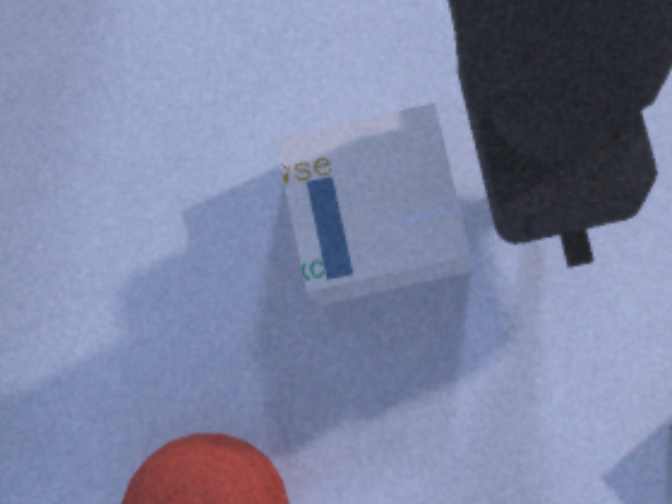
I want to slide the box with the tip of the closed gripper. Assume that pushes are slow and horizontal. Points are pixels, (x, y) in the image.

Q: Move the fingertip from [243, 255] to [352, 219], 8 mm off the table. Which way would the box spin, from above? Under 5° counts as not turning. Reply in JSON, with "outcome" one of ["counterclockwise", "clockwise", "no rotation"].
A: {"outcome": "no rotation"}
